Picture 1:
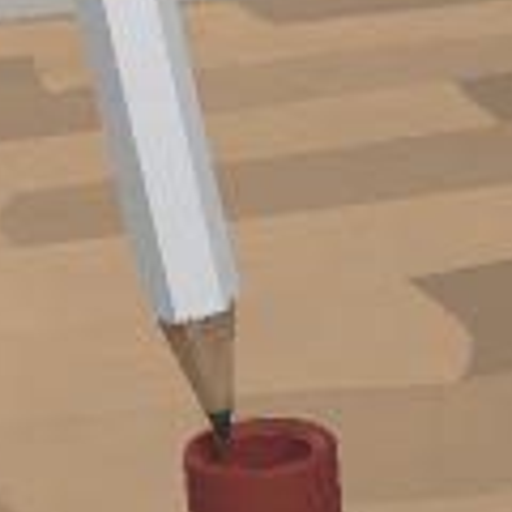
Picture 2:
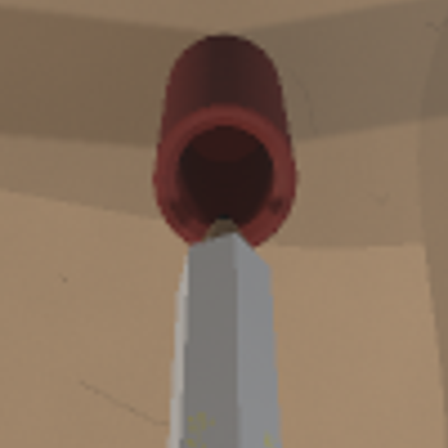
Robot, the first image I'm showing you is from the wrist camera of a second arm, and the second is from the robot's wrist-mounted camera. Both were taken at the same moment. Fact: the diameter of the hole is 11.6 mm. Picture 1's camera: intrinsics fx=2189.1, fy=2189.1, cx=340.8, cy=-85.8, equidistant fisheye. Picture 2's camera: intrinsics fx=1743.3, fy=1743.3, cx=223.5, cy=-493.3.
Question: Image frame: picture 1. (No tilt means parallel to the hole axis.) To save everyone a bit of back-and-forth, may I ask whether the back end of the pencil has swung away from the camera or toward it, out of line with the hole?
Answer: Toward
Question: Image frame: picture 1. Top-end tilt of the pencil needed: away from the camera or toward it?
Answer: The top end needs tilting 3° away from the camera.
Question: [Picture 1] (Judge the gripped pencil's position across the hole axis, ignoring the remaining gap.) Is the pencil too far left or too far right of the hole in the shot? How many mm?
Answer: Left, 4 mm
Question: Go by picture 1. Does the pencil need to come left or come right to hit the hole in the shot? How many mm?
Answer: Right, 4 mm
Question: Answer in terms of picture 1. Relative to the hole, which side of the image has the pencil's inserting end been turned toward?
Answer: Right
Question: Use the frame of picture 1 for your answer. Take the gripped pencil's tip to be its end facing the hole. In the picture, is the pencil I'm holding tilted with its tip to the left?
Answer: No
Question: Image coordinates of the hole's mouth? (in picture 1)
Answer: (259, 443)
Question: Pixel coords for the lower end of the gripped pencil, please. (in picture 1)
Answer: (225, 439)
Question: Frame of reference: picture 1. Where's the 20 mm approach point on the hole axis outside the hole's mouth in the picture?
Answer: (243, 267)
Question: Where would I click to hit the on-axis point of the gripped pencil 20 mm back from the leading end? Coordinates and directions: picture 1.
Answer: (185, 268)
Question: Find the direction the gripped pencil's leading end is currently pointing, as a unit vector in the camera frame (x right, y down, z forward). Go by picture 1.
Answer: [0.19, 0.96, 0.19]
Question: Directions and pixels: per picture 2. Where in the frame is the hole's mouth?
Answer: (225, 180)
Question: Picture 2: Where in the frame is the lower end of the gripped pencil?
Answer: (223, 217)
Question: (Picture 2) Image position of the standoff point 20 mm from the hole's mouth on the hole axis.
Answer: (225, 228)
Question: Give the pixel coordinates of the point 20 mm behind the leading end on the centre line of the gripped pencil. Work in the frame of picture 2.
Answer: (223, 297)
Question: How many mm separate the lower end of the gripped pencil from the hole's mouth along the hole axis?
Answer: 1 mm
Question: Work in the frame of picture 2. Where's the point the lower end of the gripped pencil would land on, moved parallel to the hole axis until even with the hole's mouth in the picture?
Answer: (223, 214)
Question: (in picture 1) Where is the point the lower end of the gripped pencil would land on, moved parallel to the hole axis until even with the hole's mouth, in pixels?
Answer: (226, 451)
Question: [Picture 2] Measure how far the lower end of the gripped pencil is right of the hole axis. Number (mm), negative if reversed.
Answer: 0
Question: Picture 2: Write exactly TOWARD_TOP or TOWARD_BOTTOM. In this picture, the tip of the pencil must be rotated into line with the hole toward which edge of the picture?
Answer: TOWARD_BOTTOM
